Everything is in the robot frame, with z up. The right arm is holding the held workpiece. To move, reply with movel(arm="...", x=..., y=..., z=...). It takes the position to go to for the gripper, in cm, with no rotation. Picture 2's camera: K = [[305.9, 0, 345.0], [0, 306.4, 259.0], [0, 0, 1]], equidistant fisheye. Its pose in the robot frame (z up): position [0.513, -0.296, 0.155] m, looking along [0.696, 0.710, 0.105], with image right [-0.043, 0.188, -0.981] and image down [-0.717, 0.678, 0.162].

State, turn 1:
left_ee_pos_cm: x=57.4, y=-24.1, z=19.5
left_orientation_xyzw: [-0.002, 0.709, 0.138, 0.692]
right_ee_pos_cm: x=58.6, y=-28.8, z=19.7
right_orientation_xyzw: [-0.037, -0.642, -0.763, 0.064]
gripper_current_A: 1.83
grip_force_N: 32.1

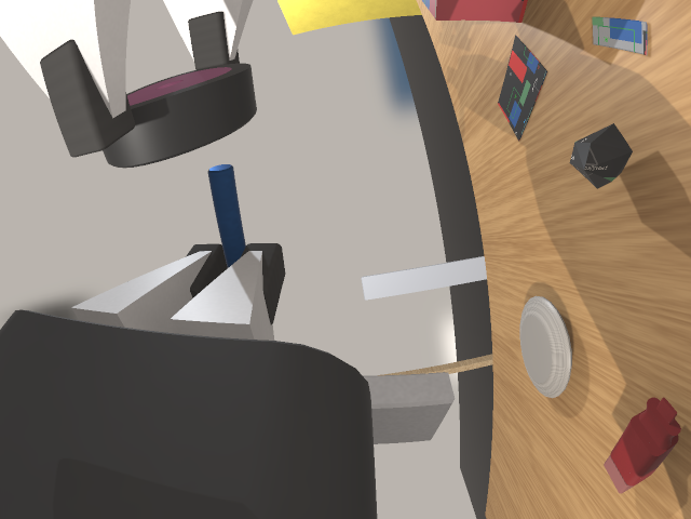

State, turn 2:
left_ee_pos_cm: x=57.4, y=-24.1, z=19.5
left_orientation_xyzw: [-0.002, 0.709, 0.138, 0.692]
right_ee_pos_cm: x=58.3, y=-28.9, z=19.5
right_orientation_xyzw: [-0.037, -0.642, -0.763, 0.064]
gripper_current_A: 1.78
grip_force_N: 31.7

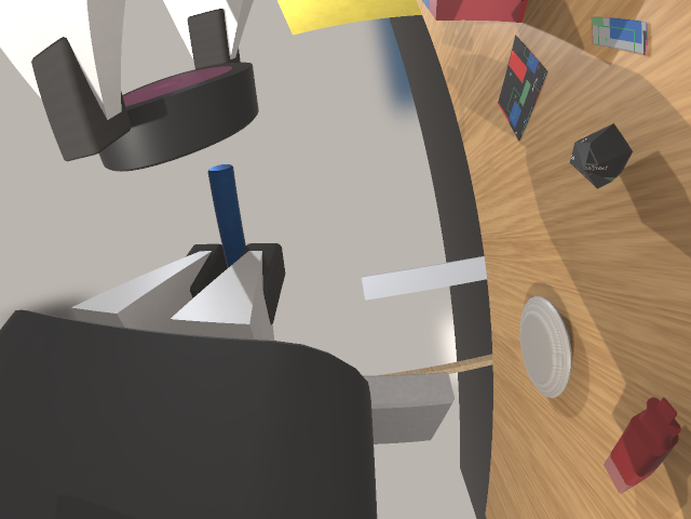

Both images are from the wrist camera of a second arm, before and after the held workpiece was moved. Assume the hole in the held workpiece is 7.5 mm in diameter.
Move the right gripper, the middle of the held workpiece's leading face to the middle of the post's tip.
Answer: movel(arm="right", x=58.0, y=-27.7, z=18.7)

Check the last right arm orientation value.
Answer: [-0.037, -0.642, -0.763, 0.064]

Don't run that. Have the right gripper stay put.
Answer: movel(arm="right", x=58.3, y=-28.9, z=19.5)
